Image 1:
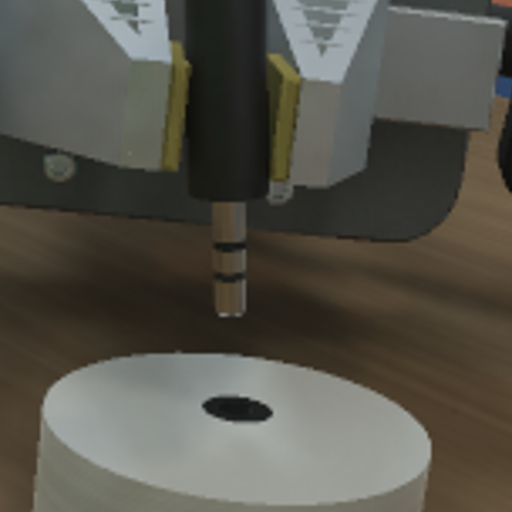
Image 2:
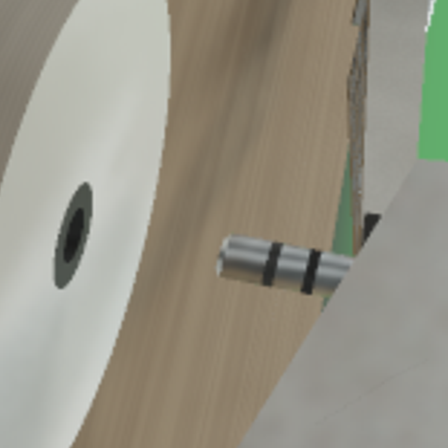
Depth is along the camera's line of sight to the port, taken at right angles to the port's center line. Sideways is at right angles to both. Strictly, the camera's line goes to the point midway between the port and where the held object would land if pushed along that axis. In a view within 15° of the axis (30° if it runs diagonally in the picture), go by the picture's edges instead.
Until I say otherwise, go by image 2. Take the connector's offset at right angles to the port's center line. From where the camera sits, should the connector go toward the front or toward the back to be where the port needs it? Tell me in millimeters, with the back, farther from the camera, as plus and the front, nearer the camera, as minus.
-3.1 mm
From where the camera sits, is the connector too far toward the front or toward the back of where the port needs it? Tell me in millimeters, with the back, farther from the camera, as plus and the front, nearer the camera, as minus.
+3.1 mm
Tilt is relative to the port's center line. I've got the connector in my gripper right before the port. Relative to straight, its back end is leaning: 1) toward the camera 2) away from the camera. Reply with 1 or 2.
2
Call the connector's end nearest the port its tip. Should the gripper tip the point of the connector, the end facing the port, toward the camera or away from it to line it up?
Away from it
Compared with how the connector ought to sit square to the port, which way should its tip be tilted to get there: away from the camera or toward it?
Away from the camera
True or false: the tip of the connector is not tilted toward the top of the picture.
False
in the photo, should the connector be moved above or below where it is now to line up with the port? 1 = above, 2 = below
1
